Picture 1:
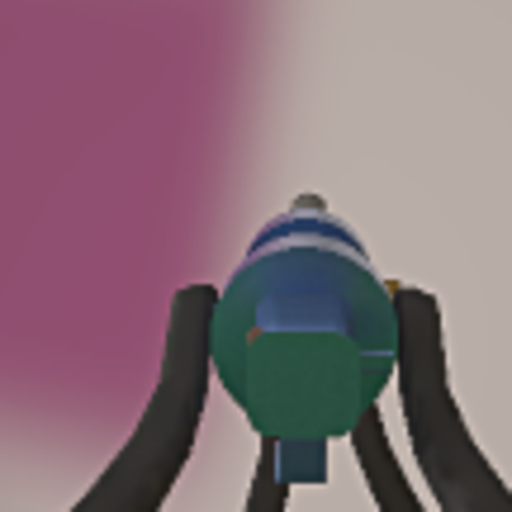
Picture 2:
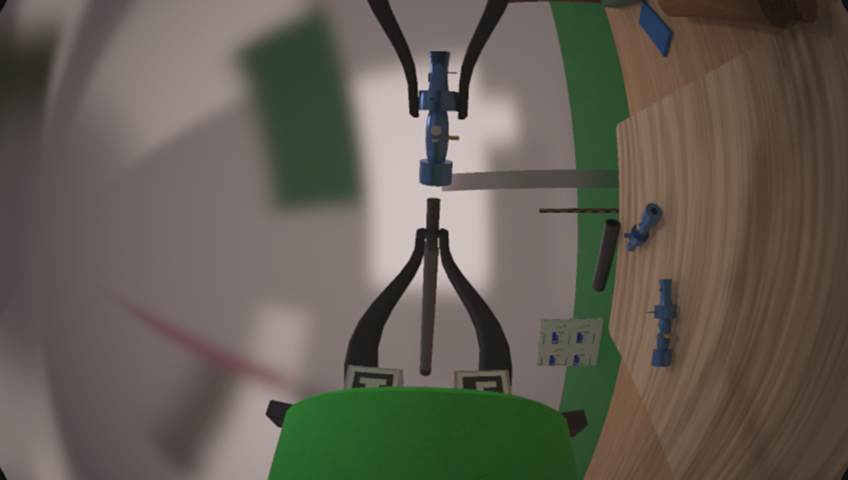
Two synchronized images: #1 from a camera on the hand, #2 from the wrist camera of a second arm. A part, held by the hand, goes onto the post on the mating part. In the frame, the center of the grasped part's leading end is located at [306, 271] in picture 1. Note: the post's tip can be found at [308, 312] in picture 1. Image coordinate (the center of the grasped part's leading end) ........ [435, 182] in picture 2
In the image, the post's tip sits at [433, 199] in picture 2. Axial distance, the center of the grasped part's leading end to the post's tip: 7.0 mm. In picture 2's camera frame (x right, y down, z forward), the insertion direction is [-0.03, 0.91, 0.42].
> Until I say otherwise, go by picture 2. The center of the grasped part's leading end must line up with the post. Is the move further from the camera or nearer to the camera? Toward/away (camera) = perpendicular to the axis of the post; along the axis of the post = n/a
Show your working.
Leading end at [435, 182], post at [433, 199]
Gap along the axis ≈ 7.0 mm
Pushed straight on, it lands at [434, 195]
Its miss has a component of 3.8 px further from the camera
Scale that way ≈ 0.55 px/mm
Offset = 3.8 / 0.55 = 6.9 mm
Answer: Nearer
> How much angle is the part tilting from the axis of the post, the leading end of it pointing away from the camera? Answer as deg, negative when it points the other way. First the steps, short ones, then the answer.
If it were straight, the part would be seen about 76° from end-on
It's seen about 76° from end-on
Its tail end leans 76 - 76 = 0°
Answer: 0
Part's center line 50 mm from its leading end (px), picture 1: [304, 346]
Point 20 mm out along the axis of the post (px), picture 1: [307, 340]
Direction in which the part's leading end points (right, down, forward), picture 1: [0.02, -0.20, 0.98]
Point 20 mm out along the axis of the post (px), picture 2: [435, 160]
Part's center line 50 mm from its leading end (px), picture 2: [439, 85]
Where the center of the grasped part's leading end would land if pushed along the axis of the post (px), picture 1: [307, 264]
